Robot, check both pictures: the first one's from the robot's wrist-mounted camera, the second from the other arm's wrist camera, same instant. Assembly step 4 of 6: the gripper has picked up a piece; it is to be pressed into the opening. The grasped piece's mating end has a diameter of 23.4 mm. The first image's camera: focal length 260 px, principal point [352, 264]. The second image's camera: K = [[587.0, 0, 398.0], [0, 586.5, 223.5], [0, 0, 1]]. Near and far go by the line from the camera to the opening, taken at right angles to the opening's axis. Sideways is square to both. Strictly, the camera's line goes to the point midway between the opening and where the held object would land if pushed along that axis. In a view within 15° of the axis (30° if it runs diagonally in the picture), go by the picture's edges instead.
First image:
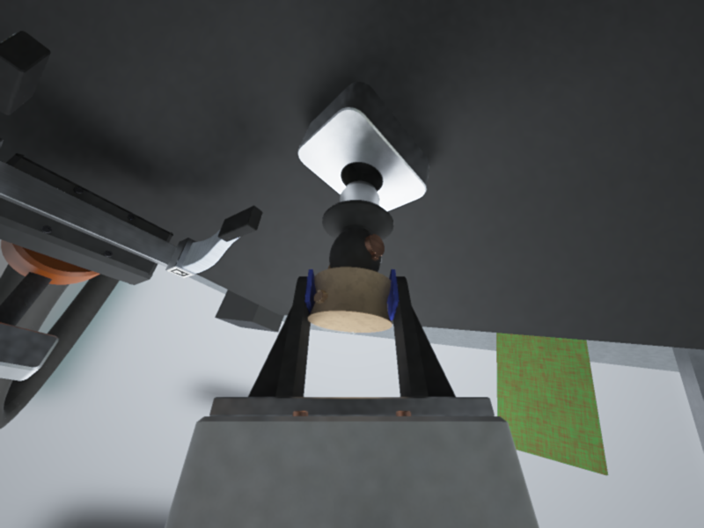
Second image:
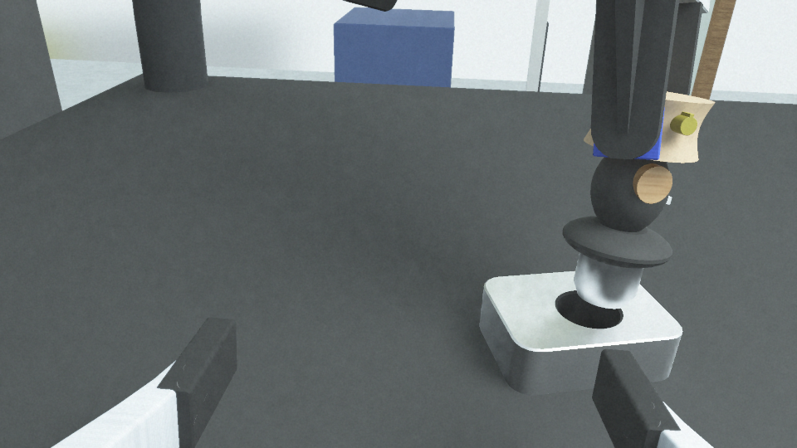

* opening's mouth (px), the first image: [361, 179]
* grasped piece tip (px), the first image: [360, 192]
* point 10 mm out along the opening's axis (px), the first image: [357, 192]
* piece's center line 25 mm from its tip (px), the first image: [357, 227]
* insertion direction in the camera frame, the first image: [0.23, -0.87, 0.43]
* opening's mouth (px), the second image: [588, 308]
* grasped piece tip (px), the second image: [601, 297]
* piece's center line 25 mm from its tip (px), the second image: [616, 237]
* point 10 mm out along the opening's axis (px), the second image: [593, 287]
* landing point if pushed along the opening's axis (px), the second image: [598, 311]
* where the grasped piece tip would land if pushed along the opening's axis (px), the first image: [362, 184]
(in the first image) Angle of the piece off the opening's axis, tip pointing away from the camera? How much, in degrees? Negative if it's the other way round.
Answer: 1.7
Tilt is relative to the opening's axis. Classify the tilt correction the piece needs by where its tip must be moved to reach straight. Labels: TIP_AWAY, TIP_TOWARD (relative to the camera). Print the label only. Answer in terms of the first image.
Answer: TIP_TOWARD
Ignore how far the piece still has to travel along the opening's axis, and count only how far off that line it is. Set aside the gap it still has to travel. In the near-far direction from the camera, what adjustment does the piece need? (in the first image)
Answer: Move it nearer the camera.
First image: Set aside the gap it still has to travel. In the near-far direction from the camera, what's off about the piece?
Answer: It's too far from the camera.
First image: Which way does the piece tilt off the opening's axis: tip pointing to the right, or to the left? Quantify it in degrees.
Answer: 8.5° left
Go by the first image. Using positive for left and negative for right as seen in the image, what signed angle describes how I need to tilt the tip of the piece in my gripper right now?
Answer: -8.5°
